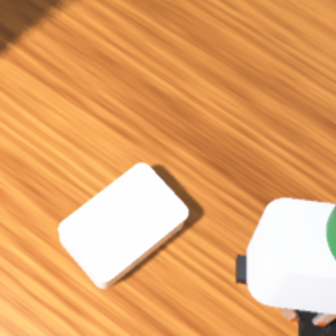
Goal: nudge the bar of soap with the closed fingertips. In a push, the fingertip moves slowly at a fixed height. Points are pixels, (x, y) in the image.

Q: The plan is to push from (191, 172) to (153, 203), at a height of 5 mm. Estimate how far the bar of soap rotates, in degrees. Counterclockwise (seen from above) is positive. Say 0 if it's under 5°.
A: 0
